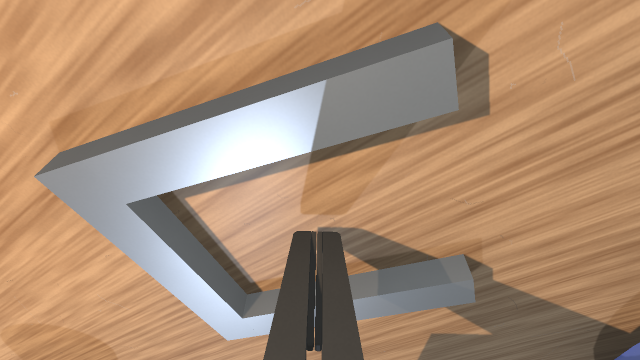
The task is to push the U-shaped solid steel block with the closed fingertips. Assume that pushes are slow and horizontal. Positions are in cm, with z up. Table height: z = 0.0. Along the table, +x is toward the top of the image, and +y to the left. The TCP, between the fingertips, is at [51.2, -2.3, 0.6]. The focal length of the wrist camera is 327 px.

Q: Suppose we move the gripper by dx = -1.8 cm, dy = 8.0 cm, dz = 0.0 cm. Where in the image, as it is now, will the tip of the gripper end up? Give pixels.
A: [111, 263]

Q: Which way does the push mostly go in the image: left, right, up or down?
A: left

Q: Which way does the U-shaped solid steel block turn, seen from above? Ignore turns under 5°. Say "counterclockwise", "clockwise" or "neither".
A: neither
